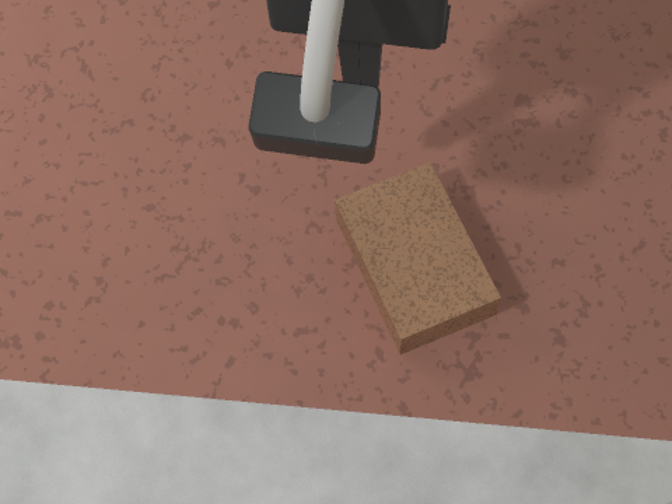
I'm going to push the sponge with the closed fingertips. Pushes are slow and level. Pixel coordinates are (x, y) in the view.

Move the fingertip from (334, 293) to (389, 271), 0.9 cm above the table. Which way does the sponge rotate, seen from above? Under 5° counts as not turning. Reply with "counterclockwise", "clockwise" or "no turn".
no turn
